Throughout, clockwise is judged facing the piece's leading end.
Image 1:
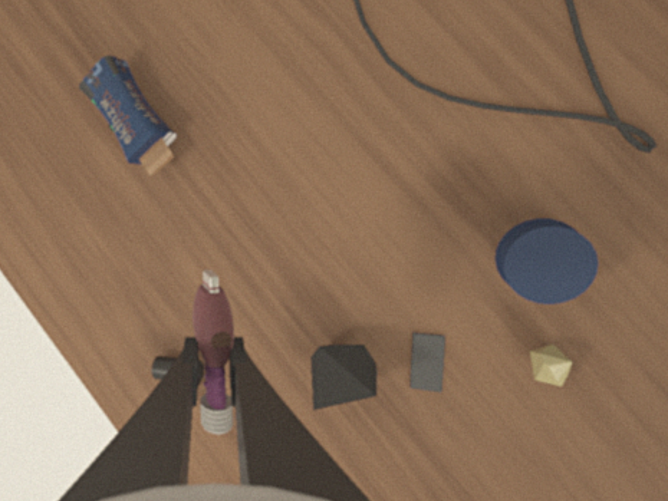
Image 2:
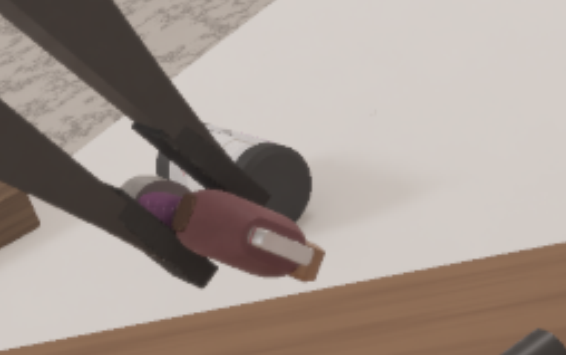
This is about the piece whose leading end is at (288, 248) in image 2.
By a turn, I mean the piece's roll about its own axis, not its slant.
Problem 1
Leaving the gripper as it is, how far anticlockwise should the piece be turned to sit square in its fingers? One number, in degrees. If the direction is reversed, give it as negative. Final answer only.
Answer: -16
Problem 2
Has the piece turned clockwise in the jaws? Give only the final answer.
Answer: No
